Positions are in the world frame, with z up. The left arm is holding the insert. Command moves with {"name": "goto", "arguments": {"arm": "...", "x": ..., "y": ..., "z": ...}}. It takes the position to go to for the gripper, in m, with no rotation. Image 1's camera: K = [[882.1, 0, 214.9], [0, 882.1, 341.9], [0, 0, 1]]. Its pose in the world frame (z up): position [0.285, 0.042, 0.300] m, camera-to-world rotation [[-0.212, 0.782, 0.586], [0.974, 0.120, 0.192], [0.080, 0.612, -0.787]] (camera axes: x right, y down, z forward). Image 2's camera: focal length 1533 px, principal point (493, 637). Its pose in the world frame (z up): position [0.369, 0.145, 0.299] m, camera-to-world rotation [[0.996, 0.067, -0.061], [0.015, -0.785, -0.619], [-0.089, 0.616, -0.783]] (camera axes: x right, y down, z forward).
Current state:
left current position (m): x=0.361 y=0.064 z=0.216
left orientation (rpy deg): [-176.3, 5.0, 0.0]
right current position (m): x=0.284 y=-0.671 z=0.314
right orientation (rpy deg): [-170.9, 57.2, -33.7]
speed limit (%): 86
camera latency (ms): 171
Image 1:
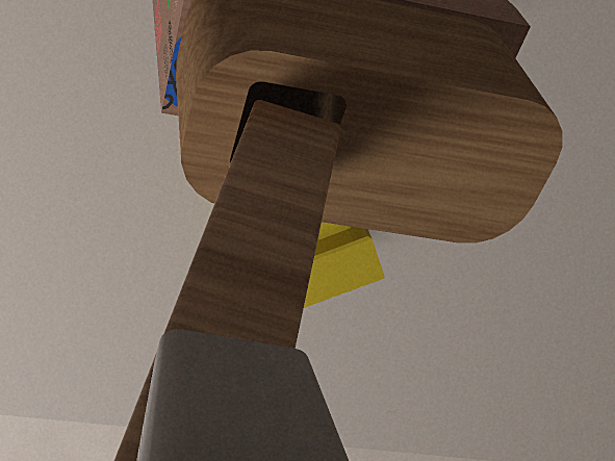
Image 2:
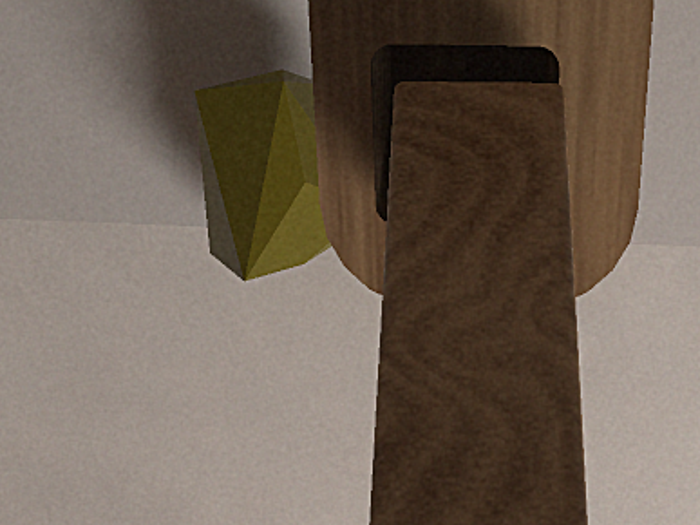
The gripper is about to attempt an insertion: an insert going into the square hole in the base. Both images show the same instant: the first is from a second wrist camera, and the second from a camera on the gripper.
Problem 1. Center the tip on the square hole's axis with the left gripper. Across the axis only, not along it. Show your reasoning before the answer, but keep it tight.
Now at x=0.361 y=0.064 z=0.216
Move by x=-0.002 y=0.000 z=0.000
x: 0.361 - 0.002 = 0.359
y: 0.064 + 0.000 = 0.064
z: 0.216 + 0.000 = 0.216
Answer: {"name": "goto", "arguments": {"arm": "left", "x": 0.359, "y": 0.064, "z": 0.216}}
